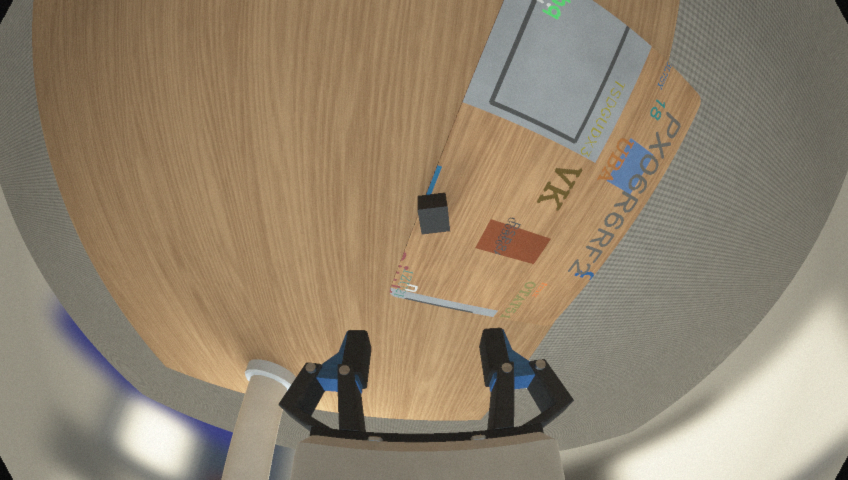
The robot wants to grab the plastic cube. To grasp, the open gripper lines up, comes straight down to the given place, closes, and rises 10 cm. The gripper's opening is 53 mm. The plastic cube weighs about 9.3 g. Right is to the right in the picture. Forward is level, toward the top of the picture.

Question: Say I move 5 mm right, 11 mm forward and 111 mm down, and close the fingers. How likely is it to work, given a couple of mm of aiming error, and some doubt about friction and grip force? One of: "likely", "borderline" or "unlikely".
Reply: likely

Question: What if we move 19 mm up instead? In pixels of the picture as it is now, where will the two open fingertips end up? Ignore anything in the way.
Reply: [365, 373] and [486, 372]

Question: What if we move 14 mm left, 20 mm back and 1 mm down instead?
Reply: [349, 358] and [449, 359]

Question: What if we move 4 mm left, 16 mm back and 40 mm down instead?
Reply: [373, 300] and [460, 299]

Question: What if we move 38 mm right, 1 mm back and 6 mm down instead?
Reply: [447, 331] and [548, 325]

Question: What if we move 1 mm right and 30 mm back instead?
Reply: [378, 369] and [474, 367]

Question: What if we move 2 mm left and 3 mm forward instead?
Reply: [364, 335] and [477, 334]

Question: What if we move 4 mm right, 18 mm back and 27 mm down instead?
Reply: [385, 319] and [476, 317]

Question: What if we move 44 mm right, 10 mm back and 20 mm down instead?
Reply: [456, 320] and [547, 314]
